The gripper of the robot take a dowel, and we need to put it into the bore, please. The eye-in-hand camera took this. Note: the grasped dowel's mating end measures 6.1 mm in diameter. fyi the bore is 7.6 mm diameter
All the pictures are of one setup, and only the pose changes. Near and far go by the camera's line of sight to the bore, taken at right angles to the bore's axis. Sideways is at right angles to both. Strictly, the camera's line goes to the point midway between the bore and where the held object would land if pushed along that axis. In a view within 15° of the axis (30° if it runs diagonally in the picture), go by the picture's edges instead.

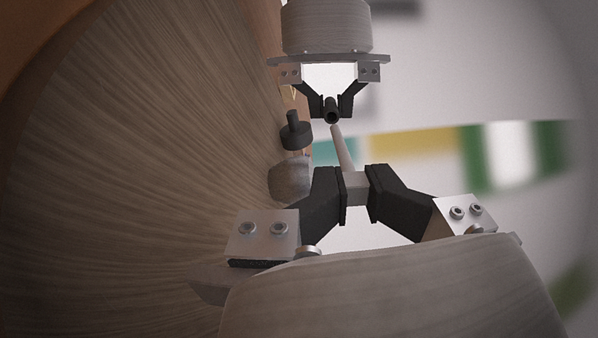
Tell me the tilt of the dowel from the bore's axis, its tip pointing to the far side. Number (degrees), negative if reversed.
-3

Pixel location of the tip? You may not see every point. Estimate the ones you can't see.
(334, 127)

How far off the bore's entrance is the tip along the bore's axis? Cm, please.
Unclear when looking along the axis: about 0.00 to 1.60 cm. A look from the side would help.

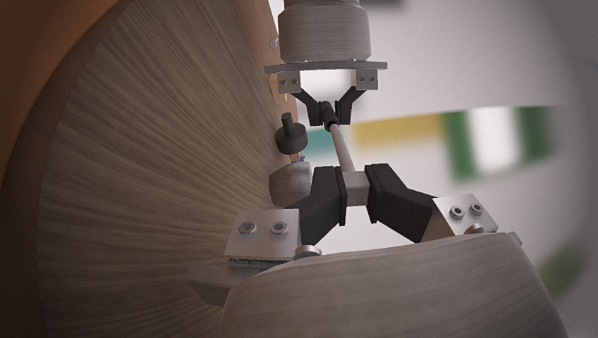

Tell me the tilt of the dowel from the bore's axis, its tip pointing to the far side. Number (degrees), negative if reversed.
0

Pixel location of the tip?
(334, 127)

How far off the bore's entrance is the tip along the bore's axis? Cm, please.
1.32 cm

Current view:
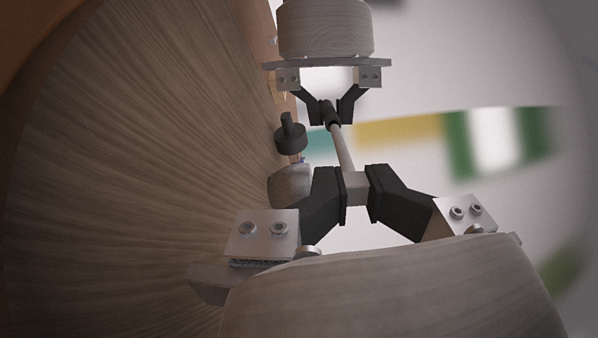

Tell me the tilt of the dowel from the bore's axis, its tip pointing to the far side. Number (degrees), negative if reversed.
0

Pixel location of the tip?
(334, 127)

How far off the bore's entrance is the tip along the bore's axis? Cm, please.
0.51 cm
